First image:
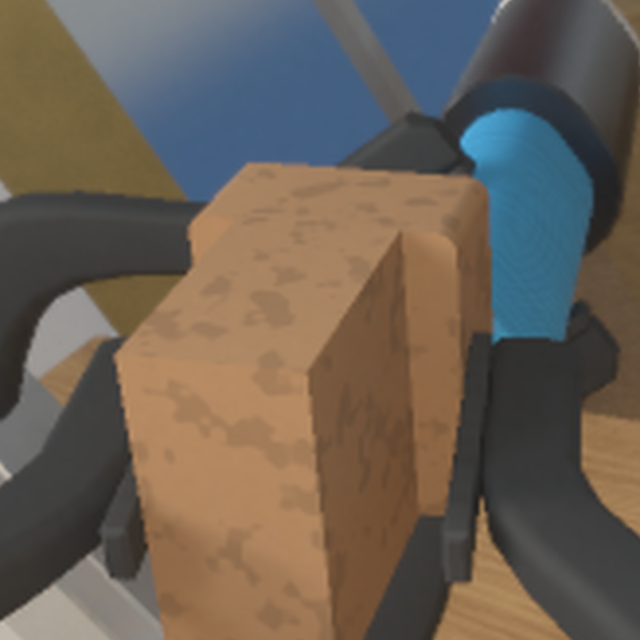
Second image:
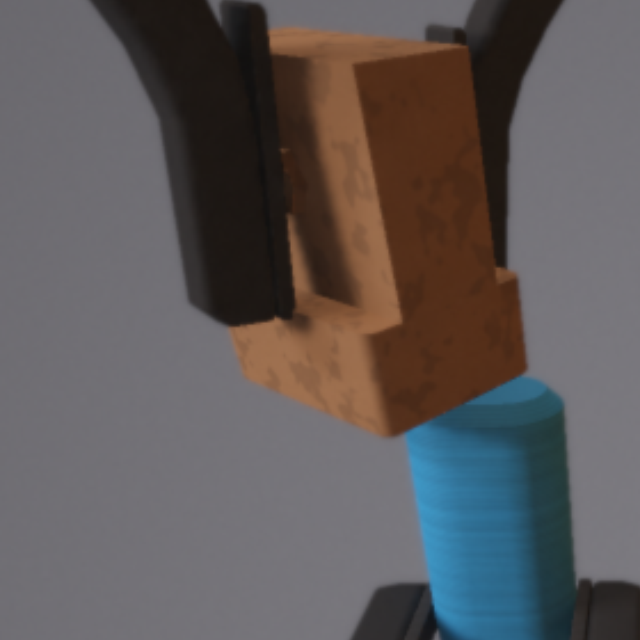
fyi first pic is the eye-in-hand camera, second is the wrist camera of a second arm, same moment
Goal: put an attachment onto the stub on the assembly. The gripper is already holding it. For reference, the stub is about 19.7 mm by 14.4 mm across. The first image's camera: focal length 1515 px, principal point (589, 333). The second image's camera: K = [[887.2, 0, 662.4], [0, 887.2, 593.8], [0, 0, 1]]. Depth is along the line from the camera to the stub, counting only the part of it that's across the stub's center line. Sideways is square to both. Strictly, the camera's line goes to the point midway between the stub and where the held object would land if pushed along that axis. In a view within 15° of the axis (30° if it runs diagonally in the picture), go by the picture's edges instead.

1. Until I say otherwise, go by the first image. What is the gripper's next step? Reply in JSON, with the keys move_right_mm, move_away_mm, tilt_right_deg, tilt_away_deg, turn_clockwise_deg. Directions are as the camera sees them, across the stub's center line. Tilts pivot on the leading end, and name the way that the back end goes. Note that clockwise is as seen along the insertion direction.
{"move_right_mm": 9.5, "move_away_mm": 6.0, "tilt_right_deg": 3, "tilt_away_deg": -5, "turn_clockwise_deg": -37}
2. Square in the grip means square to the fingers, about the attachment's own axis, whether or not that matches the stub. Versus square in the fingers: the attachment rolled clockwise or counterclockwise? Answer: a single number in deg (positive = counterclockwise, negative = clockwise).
0
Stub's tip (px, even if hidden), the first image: (452, 391)
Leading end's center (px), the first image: (373, 308)
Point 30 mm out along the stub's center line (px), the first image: (389, 573)
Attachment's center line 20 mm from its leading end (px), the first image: (299, 426)
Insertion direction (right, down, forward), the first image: [0.08, -0.43, 0.90]
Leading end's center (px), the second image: (387, 373)
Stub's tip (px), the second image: (482, 389)
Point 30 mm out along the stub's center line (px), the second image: (449, 108)
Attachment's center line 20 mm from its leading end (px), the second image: (349, 197)
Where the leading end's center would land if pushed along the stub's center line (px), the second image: (389, 389)
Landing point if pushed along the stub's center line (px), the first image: (377, 299)
